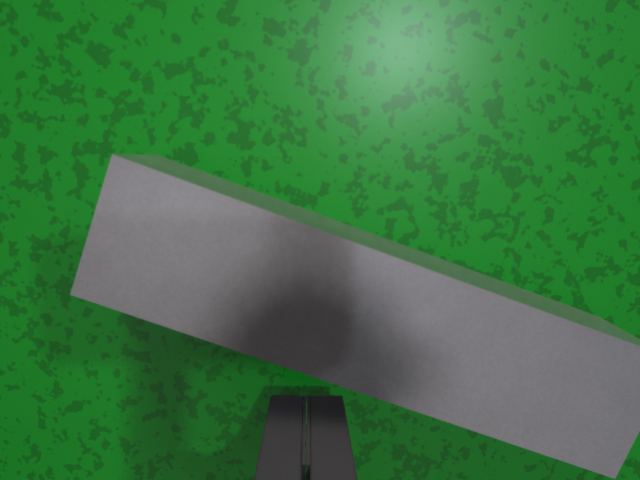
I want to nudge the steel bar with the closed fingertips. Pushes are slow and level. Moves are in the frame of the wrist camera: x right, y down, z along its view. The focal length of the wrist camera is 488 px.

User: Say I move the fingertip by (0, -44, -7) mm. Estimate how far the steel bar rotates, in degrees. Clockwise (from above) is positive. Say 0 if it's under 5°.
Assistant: 26

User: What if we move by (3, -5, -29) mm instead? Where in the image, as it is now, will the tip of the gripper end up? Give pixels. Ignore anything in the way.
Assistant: (317, 437)

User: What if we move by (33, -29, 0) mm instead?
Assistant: (428, 304)

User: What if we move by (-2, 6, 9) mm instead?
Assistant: (300, 424)
